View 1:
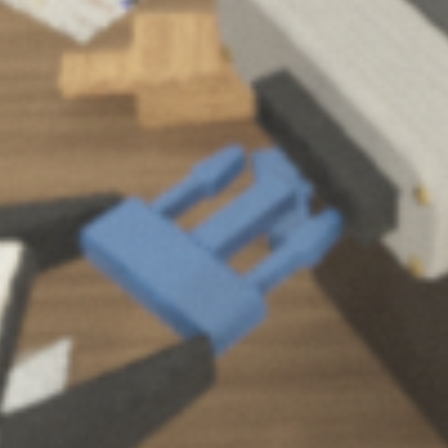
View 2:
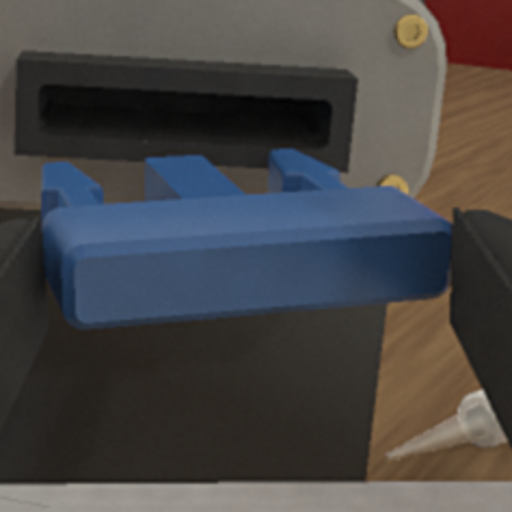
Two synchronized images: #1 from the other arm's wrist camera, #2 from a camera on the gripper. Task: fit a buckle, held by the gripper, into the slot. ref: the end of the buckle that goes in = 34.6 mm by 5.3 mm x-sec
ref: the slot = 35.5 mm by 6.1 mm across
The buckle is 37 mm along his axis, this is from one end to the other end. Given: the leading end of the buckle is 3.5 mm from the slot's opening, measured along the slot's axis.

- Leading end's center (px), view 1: (287,187)
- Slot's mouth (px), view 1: (305,161)
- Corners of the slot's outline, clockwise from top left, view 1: (258,98), (355,207), (355,228), (260,120)
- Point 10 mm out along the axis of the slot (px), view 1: (261,181)
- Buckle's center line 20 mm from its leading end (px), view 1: (212,243)
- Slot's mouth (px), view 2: (185,117)
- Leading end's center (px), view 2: (171,177)
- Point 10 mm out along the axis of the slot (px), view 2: (188,132)
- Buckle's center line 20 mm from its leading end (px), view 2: (217,224)
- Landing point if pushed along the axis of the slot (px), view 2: (171,171)
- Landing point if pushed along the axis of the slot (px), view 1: (302,180)
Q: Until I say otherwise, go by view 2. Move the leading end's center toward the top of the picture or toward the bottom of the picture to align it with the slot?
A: Up
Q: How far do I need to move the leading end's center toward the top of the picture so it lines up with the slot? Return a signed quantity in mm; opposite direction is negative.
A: 6.6
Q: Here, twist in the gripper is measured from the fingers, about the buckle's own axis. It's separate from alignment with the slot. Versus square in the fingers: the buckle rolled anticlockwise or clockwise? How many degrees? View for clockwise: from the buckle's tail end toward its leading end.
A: 2° clockwise
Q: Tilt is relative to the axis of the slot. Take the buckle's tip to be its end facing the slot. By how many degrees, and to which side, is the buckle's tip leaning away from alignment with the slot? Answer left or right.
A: 12 degrees, left
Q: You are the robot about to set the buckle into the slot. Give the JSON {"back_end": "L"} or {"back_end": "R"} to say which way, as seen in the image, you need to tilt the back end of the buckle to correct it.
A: {"back_end": "L"}
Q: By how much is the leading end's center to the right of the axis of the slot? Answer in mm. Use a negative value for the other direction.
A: -1.7
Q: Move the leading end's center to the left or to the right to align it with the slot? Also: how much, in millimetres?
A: 1.7 mm right
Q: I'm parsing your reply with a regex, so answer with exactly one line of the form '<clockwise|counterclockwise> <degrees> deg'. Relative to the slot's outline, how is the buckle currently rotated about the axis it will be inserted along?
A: counterclockwise 4 deg
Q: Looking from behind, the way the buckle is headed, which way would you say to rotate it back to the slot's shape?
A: Clockwise.
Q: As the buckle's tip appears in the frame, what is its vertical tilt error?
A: Tip tilted up
